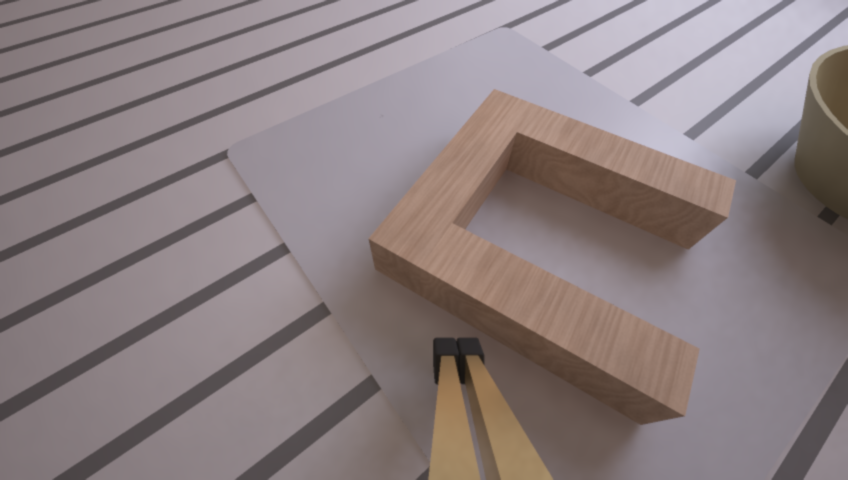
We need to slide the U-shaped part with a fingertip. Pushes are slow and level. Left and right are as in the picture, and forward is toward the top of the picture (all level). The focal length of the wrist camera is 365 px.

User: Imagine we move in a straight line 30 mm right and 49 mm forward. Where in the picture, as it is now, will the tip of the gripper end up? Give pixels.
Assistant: (510, 254)

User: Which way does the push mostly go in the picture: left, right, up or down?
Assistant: up

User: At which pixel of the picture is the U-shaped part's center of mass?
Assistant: (532, 215)

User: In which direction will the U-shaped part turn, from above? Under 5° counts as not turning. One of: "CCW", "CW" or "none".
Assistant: none

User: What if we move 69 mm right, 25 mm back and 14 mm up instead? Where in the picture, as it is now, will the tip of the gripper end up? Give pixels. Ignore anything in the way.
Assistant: (646, 409)

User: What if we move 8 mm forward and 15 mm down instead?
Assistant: (452, 344)
